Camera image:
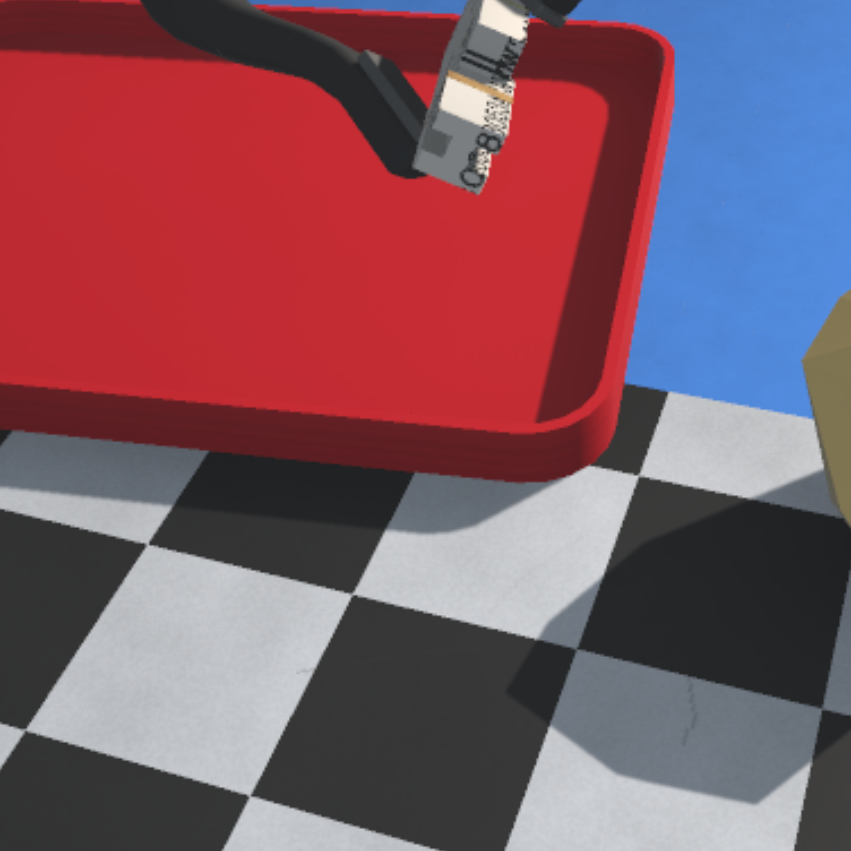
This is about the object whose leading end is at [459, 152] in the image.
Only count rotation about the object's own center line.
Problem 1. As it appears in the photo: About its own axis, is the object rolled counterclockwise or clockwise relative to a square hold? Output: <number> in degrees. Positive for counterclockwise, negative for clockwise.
+17

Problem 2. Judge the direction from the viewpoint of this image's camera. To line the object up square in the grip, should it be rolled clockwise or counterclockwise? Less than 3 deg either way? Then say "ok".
Clockwise

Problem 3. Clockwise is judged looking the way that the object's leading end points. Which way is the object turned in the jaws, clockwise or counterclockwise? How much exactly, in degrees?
17 deg clockwise

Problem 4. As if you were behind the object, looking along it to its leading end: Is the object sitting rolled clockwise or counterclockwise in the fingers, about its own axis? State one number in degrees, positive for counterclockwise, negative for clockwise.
-17

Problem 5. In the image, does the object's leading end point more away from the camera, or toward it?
Toward
